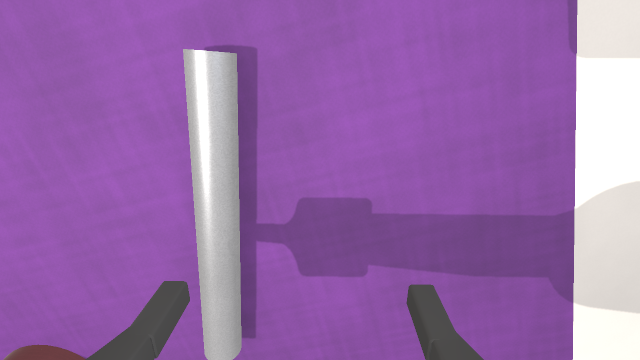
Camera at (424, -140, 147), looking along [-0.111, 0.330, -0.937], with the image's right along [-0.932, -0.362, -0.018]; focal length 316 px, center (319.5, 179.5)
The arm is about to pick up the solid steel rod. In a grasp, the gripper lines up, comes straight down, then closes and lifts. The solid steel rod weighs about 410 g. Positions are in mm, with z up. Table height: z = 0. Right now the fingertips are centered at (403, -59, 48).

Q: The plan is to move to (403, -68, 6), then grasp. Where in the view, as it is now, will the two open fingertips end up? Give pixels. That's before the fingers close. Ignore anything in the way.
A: (228, 221) and (395, 223)

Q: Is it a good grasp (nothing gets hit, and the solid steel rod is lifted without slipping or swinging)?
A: No.
